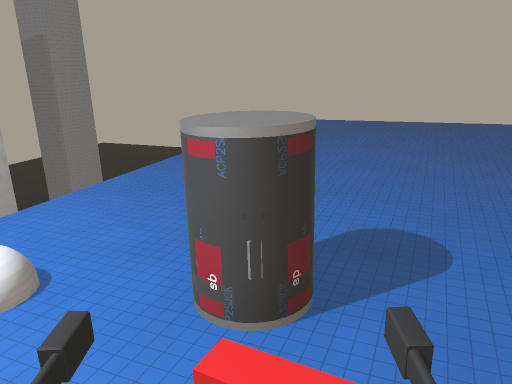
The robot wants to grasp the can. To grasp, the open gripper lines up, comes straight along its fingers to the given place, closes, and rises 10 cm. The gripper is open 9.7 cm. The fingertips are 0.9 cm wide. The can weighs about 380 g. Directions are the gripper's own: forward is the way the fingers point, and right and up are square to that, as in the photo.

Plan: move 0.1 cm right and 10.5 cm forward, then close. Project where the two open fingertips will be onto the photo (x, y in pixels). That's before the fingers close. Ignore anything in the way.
(167, 216) and (335, 213)

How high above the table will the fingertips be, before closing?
5.5 cm

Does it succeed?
Yes
